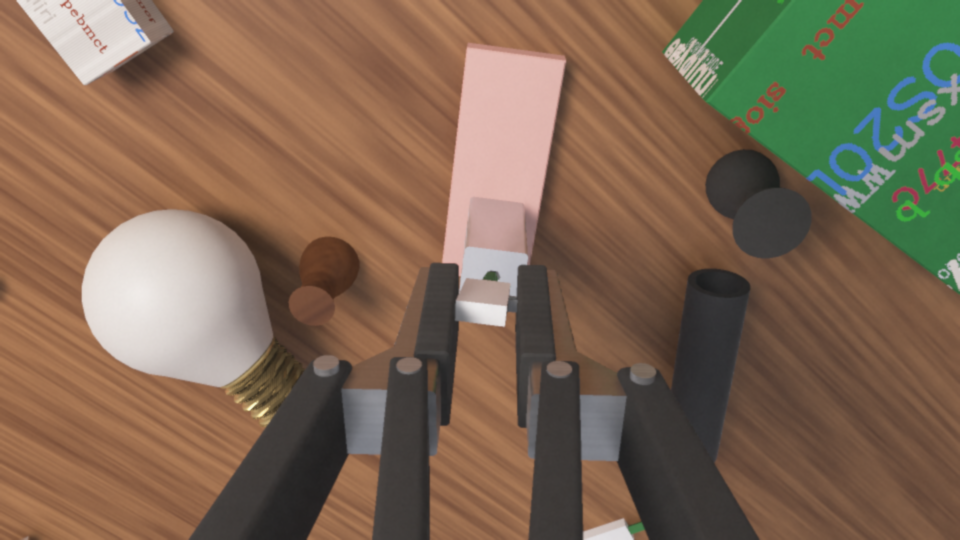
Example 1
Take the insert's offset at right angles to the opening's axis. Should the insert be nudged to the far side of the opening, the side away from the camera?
Yes
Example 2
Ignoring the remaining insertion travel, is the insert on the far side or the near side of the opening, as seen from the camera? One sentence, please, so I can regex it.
It is on the near side.
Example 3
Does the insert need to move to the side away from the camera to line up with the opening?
Yes
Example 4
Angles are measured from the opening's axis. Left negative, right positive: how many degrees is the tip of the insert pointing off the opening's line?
3°
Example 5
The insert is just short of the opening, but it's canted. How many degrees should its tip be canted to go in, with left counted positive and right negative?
+3°
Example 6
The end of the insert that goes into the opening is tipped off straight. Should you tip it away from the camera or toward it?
toward
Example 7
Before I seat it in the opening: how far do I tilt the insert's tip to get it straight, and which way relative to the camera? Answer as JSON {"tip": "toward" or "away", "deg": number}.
{"tip": "toward", "deg": 16}
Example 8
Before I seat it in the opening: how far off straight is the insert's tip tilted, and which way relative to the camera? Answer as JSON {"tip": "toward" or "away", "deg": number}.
{"tip": "away", "deg": 16}
